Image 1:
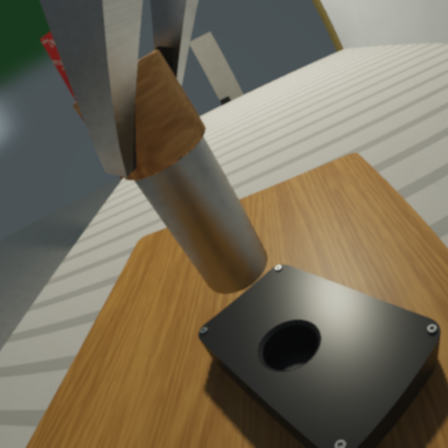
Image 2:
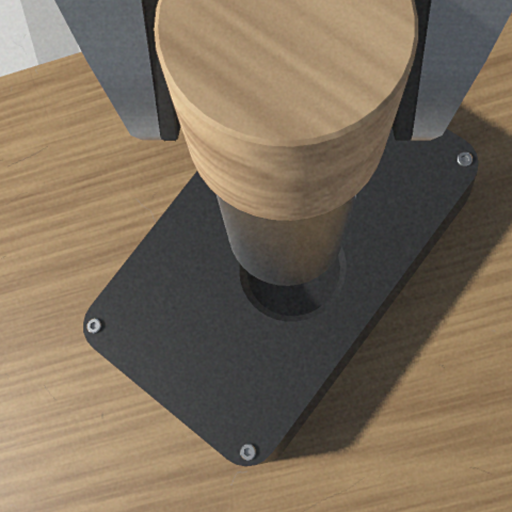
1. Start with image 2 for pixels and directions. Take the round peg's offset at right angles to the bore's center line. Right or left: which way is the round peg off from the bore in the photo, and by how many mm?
Right, 6.2 mm
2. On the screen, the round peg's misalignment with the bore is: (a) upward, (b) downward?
(b) downward
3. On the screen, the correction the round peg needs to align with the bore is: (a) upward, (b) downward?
(a) upward
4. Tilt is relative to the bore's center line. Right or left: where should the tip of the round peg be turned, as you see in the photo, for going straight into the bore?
right
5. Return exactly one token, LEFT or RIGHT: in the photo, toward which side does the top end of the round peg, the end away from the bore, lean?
RIGHT
